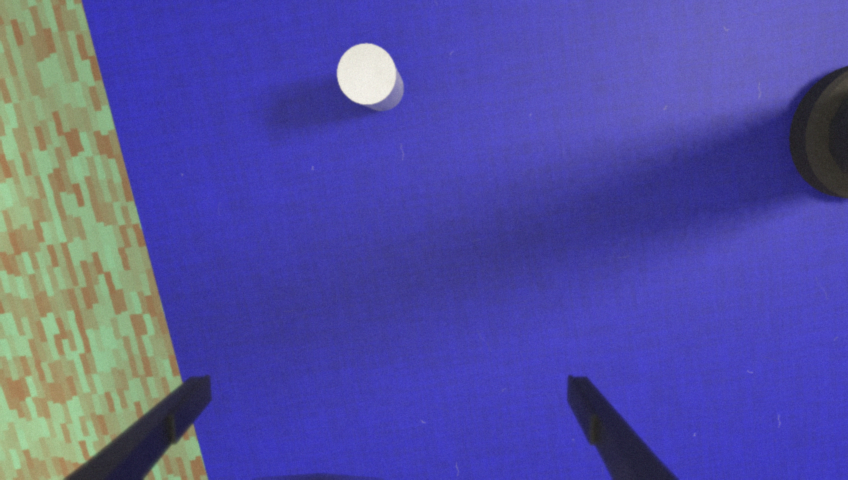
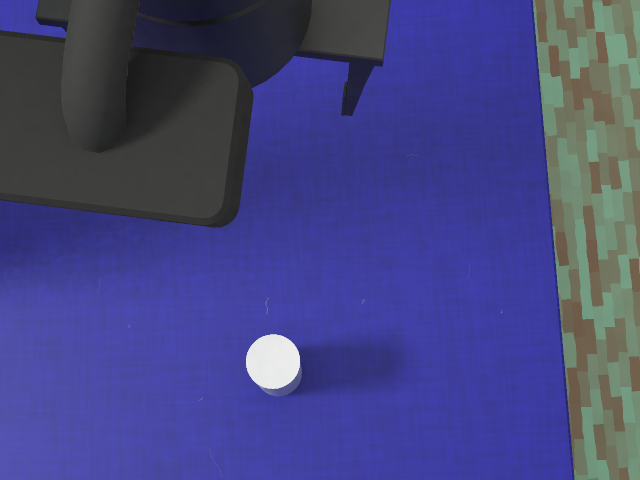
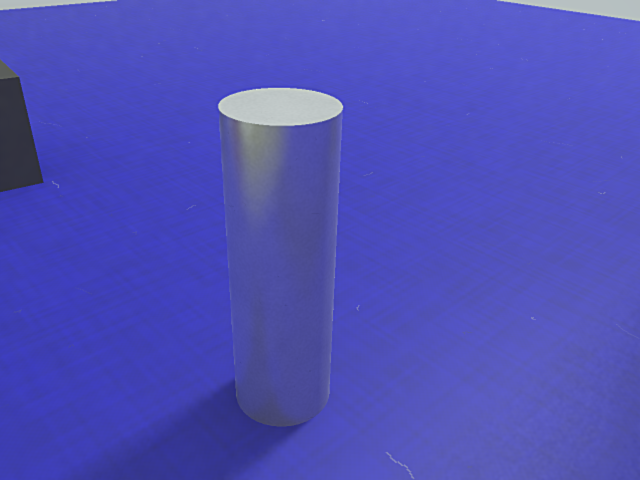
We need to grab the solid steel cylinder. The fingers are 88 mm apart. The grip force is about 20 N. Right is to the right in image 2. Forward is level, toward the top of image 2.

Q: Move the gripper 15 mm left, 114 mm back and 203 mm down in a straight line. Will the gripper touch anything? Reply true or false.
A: false
